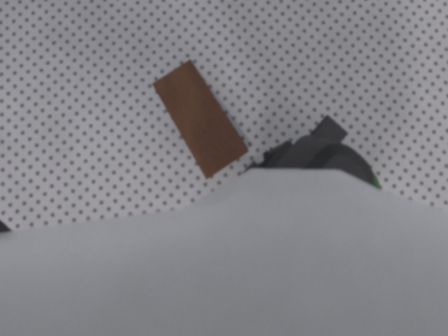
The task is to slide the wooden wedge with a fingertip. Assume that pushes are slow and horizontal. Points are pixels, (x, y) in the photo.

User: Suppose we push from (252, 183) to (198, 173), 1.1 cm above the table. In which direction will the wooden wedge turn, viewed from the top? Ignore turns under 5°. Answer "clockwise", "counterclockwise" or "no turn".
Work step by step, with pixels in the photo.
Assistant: In the photo, it goes mostly left.
The center of mass is at (206, 127).
The push's line passes below the center of mass.
Pushing left, below the center of mass, turns it clockwise.
Answer: clockwise
